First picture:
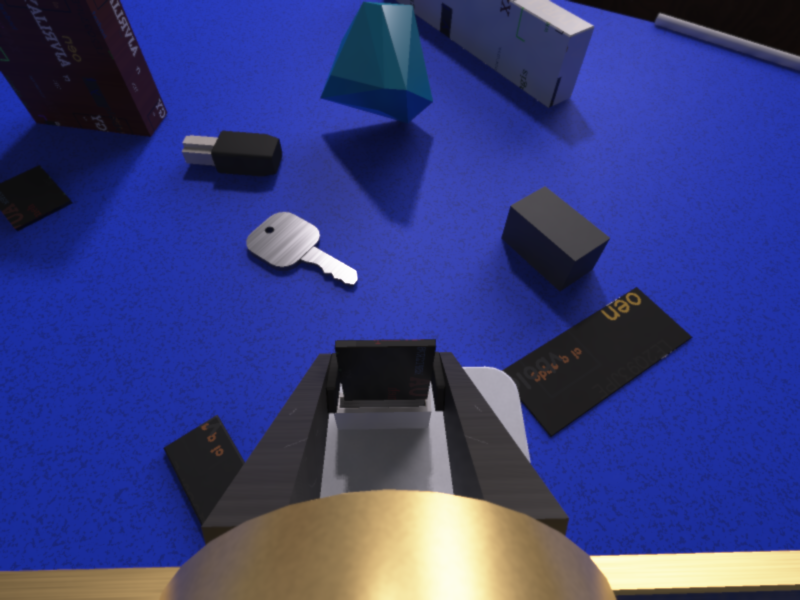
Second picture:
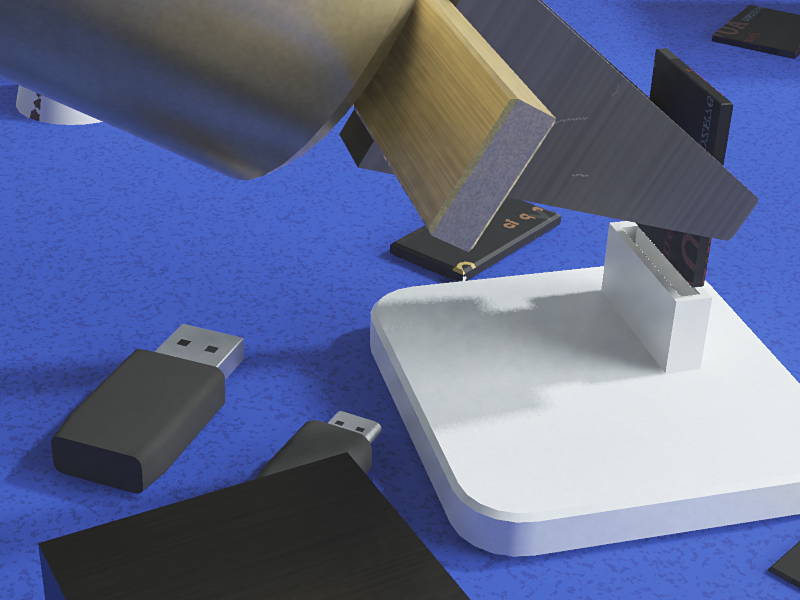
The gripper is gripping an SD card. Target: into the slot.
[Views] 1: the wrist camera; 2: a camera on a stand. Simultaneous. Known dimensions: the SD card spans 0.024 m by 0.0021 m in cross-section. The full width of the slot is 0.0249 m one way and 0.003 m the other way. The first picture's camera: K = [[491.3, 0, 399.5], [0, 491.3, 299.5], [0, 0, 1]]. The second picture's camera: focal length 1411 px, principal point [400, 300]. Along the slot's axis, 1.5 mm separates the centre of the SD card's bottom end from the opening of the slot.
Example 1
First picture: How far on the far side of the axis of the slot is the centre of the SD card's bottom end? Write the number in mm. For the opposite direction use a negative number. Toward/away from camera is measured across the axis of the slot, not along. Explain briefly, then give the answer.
The first picture: bottom at [385, 397], slot at [382, 402]
The second picture: bottom at [667, 253], slot at [658, 258]
Let g be the gap along the axis, d the offset away from the first picture's camera, and s the offset to the right in the first picture
s ≈ 1.0 mm
In the first picture it looks 1.4 mm out along the axis: 0.38 g + 0.92 d - 0.01 s = 1.4
In the second picture it looks 1.1 mm out along the axis: 0.88 g + 0.22 d - 0.41 s = 1.1
Solving: g = 1.5 mm, d = 0.9 mm
Final answer: 0.9
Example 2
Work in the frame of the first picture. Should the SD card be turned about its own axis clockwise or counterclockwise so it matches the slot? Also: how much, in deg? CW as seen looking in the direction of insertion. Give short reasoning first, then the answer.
Across its bottom, its midline runs from [344, 397] to [427, 396]
Matched to the slot, that would run from [344, 397] to [427, 396]
So it's rolled about 0°
Final answer: 0 degrees
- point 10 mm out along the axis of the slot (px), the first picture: [382, 387]
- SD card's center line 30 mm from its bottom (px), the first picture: [385, 347]
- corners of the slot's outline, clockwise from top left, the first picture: [339, 397], [424, 396], [425, 406], [339, 407]
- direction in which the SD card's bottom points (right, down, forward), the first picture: [-0.02, 0.56, 0.83]
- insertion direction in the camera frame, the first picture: [-0.02, 0.56, 0.83]
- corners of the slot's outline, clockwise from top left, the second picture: [621, 226], [637, 224], [698, 293], [681, 295]
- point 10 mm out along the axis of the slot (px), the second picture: [666, 205]
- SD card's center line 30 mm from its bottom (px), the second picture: [691, 86]
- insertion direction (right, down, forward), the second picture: [-0.03, 0.86, 0.51]
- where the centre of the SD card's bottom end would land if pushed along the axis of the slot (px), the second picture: [665, 260]
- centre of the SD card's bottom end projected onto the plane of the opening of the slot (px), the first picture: [386, 399]
